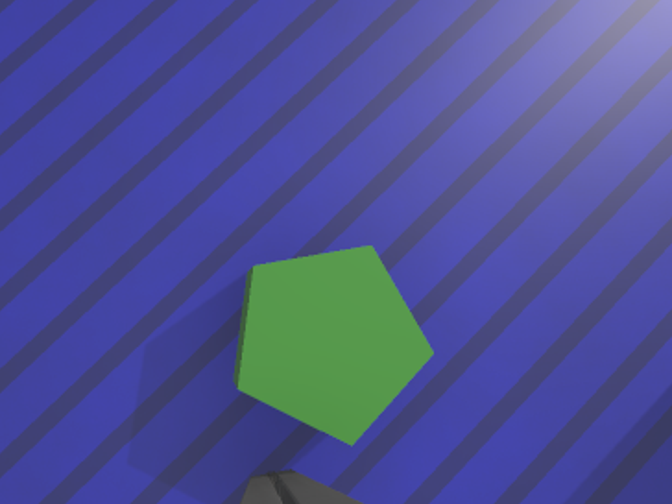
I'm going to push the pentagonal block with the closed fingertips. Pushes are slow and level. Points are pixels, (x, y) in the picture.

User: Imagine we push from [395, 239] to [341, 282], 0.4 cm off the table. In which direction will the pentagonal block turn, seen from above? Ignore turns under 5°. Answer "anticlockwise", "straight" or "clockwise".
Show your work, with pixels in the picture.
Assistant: In the picture, it goes mostly left.
The center of mass is at [321, 337]. Projected to the push's height, it's at [316, 336].
The push's line passes above the center of mass.
Pushing left, above the center of mass, turns it counterclockwise.
Answer: anticlockwise
